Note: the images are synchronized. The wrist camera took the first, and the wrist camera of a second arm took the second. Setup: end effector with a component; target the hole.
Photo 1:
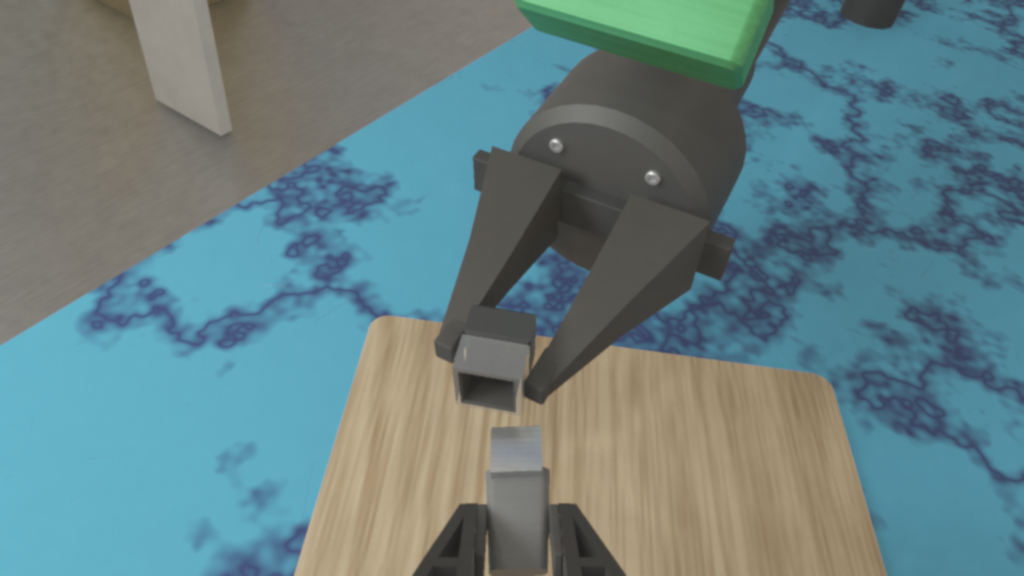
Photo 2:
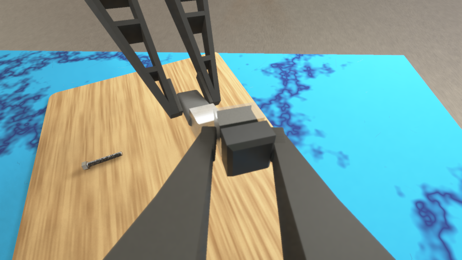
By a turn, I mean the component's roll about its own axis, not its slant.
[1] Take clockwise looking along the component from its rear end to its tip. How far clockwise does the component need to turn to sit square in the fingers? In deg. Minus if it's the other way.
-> +4.2
